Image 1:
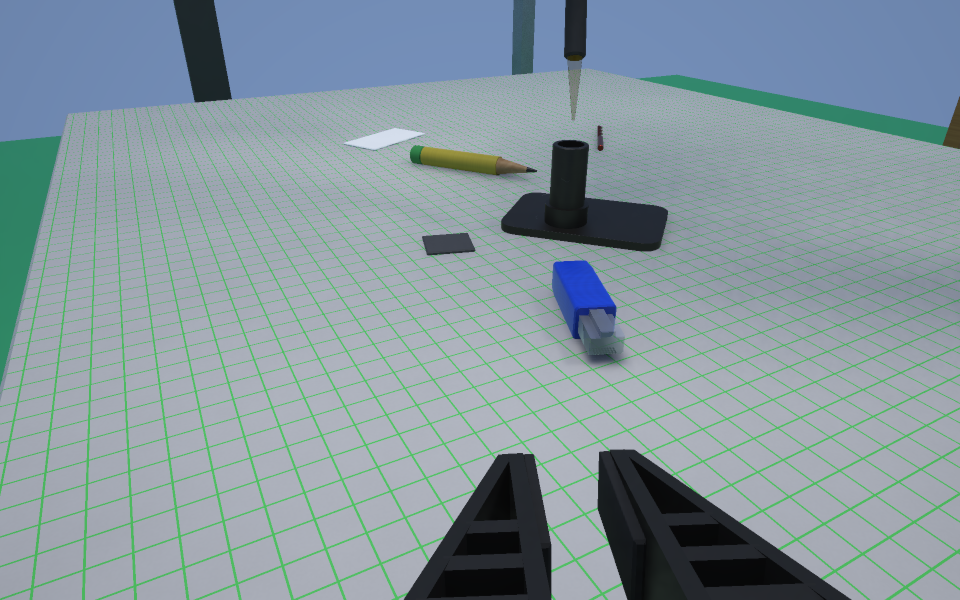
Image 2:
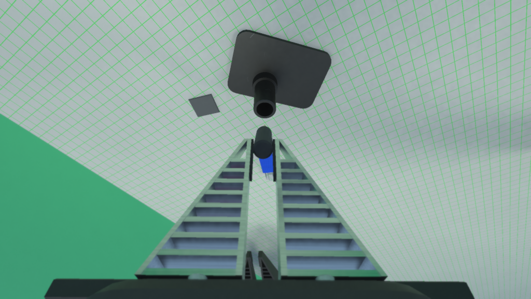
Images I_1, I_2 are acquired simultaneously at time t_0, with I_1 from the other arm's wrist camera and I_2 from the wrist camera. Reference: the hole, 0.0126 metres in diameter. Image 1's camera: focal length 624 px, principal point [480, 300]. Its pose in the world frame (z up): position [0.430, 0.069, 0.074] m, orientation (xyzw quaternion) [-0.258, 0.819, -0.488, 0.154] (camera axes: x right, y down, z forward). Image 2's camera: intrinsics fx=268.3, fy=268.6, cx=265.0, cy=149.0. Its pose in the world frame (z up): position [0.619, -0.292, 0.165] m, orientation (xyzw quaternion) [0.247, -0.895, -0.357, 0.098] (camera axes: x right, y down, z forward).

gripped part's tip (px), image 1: [573, 120]
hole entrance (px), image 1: [570, 144]
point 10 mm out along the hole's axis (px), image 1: [572, 122]
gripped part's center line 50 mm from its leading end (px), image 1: [576, 8]
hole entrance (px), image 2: [264, 109]
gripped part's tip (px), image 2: [264, 125]
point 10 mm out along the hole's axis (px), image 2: [264, 117]
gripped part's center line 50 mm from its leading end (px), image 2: [263, 141]
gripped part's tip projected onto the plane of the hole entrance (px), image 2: [264, 115]
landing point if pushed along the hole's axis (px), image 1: [571, 147]

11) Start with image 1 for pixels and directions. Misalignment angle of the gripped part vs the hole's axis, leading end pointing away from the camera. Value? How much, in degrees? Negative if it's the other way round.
-28

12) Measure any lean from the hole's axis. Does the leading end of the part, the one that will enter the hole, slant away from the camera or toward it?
toward

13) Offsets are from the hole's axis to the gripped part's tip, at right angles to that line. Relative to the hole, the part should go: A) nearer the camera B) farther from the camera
B

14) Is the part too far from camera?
No

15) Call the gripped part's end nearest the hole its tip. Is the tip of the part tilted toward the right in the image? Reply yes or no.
yes

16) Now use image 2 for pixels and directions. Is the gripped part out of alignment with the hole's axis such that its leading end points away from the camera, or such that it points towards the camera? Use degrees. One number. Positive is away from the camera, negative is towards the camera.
28

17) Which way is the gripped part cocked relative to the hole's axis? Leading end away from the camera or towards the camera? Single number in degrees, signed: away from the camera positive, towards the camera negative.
28
